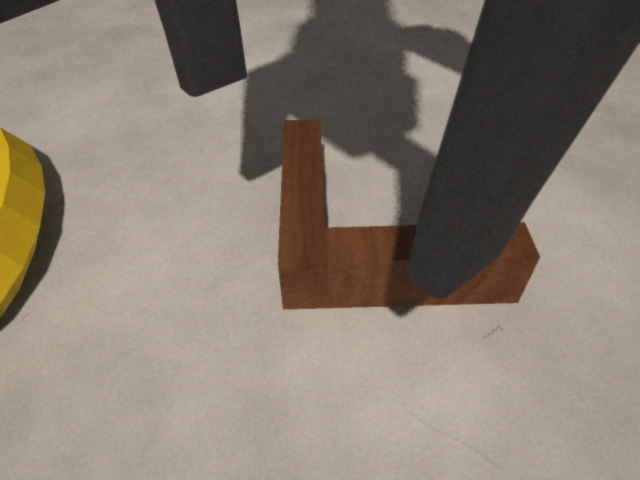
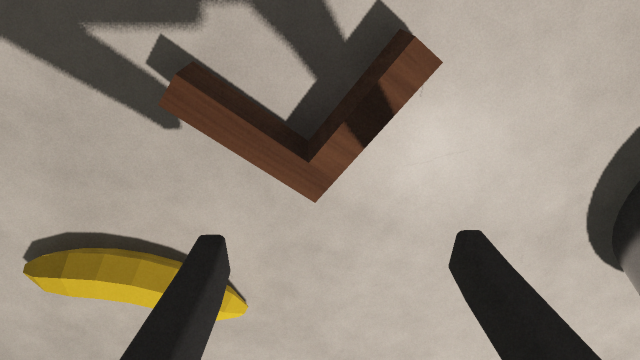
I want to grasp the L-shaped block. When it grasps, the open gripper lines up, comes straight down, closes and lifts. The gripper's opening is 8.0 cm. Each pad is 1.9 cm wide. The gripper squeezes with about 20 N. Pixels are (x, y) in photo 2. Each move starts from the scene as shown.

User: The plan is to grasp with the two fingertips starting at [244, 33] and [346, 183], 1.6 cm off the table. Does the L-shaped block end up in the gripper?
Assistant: Yes.

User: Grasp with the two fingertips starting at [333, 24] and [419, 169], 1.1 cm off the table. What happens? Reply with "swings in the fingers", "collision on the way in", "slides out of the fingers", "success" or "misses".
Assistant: success

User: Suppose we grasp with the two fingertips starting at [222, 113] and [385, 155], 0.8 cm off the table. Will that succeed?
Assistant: No

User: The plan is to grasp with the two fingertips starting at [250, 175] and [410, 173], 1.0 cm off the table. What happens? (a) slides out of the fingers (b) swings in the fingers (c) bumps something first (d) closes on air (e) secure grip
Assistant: a

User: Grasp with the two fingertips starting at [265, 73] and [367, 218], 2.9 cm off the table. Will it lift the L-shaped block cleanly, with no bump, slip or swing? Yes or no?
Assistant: No

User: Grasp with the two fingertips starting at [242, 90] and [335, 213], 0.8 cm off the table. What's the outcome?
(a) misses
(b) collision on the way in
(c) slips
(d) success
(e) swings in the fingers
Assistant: b

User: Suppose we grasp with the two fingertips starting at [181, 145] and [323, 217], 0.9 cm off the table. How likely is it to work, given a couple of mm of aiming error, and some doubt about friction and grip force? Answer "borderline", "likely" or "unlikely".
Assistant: unlikely
